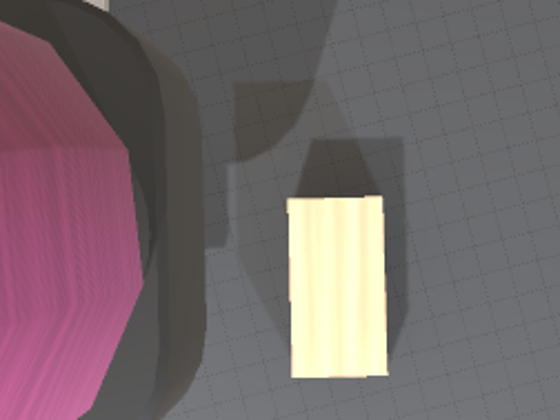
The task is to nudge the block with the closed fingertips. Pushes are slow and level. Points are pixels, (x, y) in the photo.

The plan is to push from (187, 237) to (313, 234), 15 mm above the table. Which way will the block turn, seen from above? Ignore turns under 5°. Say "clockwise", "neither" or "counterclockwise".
clockwise
